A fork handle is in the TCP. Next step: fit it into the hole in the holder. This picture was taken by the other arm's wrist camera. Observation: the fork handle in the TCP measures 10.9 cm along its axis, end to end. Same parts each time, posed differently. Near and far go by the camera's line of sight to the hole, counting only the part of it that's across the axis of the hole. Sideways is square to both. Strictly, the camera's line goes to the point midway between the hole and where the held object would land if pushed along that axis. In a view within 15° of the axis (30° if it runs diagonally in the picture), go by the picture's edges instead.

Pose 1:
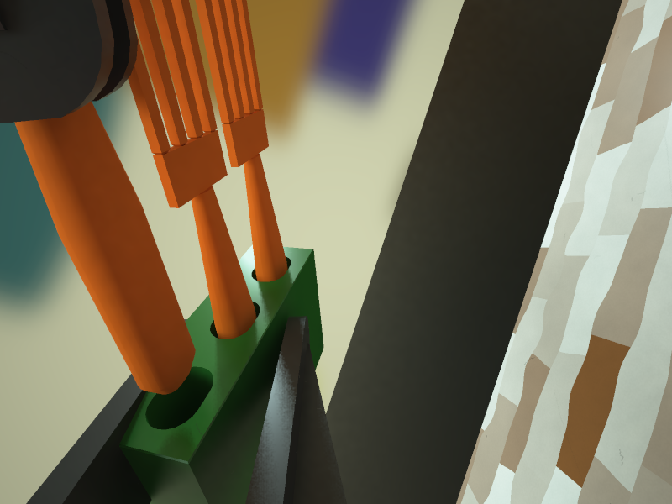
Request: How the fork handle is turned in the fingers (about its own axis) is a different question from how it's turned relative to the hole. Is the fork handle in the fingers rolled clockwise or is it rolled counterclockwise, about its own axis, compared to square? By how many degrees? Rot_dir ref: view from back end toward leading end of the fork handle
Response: clockwise, 29.3°
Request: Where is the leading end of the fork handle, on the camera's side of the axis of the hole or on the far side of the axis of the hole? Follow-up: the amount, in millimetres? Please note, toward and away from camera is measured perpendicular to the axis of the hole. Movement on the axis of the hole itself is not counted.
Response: far side, 0.1 mm
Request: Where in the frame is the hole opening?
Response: (180, 395)

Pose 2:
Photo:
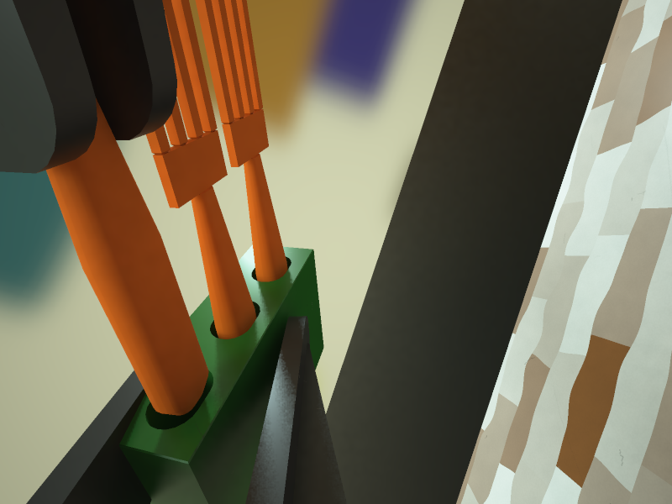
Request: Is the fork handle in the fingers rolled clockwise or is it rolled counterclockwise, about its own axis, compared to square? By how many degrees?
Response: 0.0°
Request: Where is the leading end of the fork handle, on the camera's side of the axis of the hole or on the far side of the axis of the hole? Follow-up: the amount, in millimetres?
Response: camera's side, 1.9 mm
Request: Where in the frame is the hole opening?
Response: (180, 395)

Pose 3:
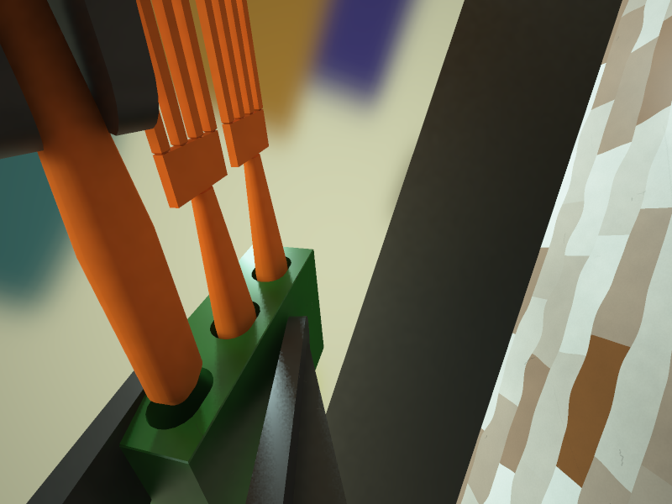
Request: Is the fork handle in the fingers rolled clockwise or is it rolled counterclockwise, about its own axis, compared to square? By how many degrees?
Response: counterclockwise, 31.5°
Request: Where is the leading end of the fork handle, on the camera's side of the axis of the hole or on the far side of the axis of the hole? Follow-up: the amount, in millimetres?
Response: far side, 0.3 mm
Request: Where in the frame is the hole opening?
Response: (180, 395)

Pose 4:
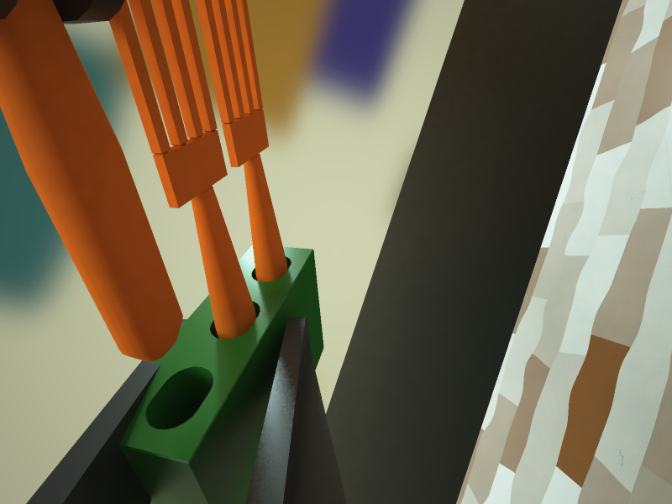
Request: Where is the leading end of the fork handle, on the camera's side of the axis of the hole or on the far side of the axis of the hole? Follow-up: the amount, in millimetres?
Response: 0.0 mm
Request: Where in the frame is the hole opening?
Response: (180, 395)

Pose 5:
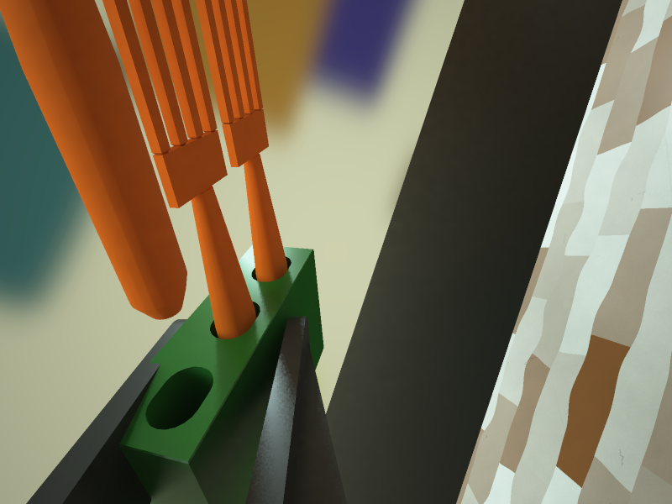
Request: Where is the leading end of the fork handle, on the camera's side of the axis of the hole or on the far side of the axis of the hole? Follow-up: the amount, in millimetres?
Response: camera's side, 4.8 mm
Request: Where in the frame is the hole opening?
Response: (180, 395)

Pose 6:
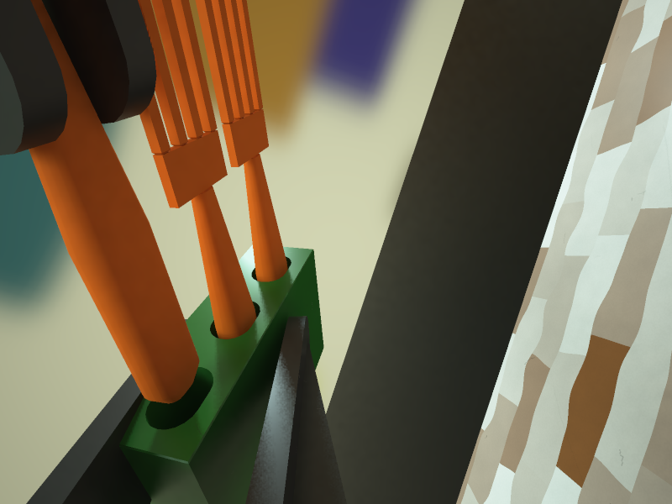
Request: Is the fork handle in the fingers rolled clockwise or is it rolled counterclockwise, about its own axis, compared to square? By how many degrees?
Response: clockwise, 0.1°
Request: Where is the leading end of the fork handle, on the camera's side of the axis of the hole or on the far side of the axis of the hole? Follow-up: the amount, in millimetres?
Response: far side, 0.4 mm
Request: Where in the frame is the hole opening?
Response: (180, 395)

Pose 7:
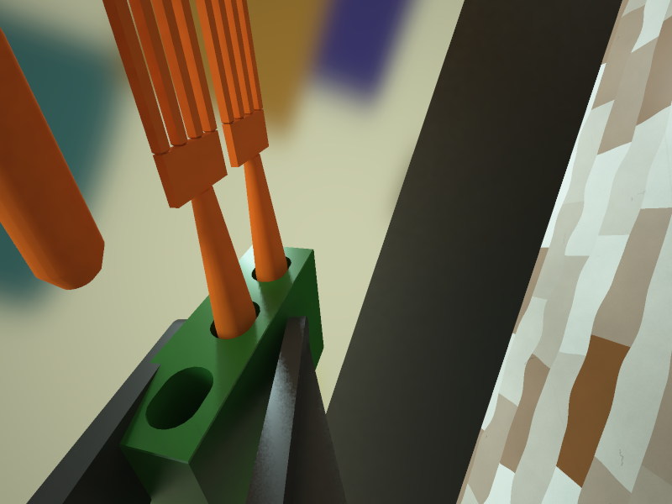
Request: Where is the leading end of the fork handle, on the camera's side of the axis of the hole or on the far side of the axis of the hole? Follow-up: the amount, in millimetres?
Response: far side, 8.5 mm
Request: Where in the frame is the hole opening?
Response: (180, 395)

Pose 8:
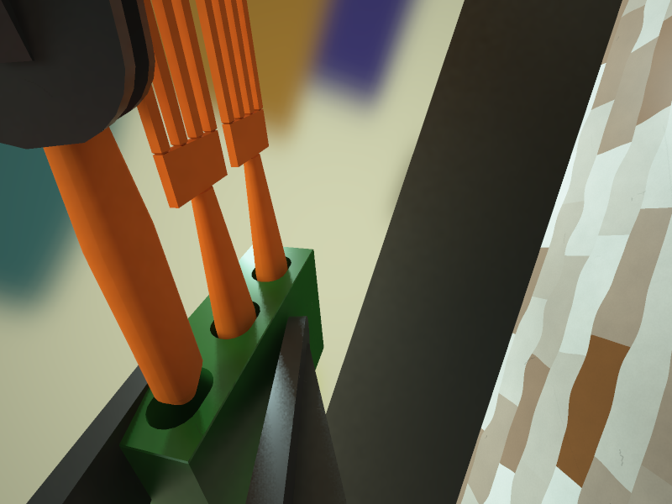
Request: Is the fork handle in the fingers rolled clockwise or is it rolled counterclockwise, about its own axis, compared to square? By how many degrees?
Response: clockwise, 8.4°
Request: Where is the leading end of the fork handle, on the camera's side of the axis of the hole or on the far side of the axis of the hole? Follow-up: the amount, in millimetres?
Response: camera's side, 1.3 mm
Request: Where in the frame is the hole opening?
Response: (180, 395)
